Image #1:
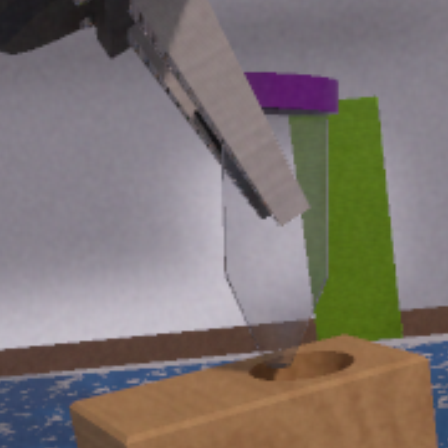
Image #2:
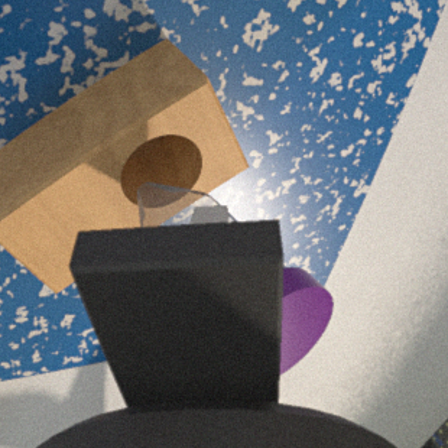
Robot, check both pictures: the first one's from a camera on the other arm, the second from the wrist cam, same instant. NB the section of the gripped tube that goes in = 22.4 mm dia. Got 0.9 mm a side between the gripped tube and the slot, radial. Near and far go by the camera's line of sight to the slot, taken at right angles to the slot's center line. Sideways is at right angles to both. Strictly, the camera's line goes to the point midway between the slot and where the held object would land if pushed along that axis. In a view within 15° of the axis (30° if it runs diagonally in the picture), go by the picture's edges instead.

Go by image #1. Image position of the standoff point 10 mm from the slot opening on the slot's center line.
[296, 322]
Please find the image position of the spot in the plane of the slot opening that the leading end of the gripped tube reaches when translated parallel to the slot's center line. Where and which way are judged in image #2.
[144, 187]
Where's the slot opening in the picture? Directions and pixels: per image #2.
[162, 172]
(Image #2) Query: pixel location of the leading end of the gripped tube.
[146, 191]
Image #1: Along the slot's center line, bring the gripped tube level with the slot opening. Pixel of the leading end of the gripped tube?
[279, 372]
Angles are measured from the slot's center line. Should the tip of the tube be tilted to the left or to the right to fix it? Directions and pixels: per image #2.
The tip should be tilted to the right.
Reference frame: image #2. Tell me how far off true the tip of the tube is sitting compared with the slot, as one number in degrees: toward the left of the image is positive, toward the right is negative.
8°
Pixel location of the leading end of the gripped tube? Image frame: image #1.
[278, 365]
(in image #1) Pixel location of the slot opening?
[302, 365]
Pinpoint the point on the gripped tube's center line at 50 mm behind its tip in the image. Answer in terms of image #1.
[274, 134]
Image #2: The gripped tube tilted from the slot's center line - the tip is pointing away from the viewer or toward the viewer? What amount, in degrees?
0°
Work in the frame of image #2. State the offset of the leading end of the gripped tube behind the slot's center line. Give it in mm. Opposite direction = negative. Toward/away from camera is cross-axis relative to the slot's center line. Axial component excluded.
1
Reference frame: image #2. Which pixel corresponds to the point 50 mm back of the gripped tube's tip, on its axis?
[251, 305]
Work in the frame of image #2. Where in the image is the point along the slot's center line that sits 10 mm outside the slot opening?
[175, 193]
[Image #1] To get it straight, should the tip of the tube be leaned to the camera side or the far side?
Lean it 4° to the far side.
